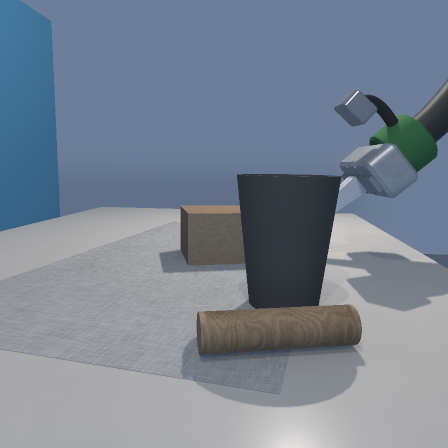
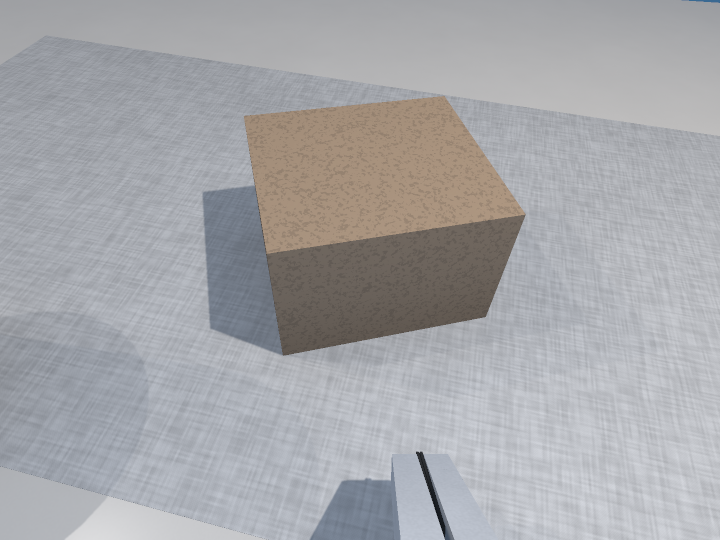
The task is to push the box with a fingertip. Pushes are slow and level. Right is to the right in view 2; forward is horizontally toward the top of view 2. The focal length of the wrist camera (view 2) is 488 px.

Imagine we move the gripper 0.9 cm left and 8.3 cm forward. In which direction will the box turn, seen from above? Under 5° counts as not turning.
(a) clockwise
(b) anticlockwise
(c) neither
c

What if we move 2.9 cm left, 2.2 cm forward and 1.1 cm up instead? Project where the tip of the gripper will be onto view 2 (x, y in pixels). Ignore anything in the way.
[321, 377]

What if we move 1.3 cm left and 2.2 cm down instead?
[370, 489]

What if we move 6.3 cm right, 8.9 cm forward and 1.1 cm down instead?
[545, 268]
